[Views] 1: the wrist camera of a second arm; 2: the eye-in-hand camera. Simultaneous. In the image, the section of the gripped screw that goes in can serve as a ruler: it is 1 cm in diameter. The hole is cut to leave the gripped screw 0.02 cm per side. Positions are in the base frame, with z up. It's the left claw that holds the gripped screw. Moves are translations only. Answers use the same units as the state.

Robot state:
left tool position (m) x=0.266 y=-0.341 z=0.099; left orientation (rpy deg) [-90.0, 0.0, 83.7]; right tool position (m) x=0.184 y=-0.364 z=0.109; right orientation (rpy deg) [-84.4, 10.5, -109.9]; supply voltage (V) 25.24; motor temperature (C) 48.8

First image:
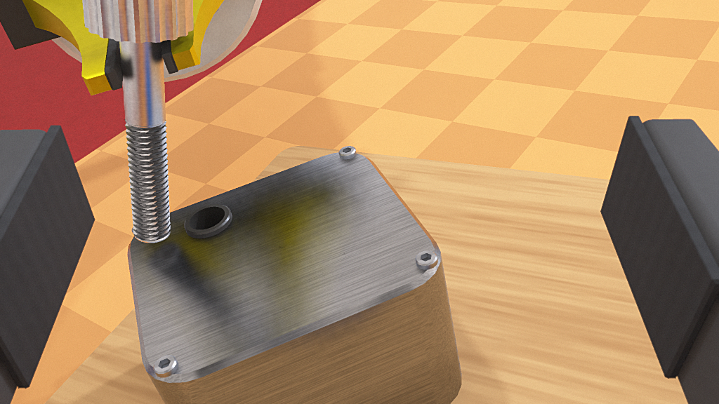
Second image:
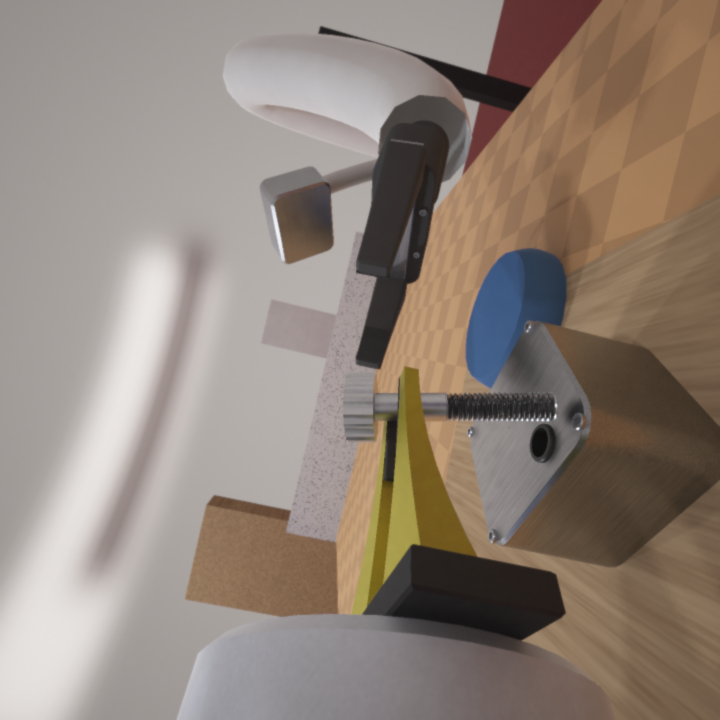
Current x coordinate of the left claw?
0.266 m
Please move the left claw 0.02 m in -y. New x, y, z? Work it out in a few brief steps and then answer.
Now at x=0.266 y=-0.341 z=0.099
Move by x=0.000 y=-0.020 z=0.000
x: 0.266 + 0.000 = 0.266
y: -0.341 - 0.020 = -0.361
z: 0.099 + 0.000 = 0.099
Final answer: x=0.266 y=-0.361 z=0.099
